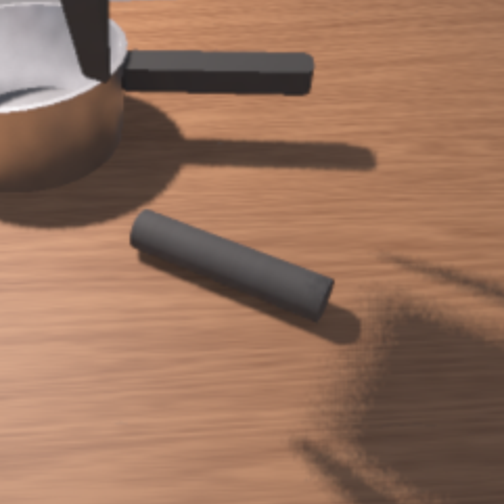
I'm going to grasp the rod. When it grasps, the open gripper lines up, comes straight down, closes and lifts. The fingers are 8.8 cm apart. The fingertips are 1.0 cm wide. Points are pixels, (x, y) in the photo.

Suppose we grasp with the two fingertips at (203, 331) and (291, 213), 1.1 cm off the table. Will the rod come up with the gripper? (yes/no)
yes
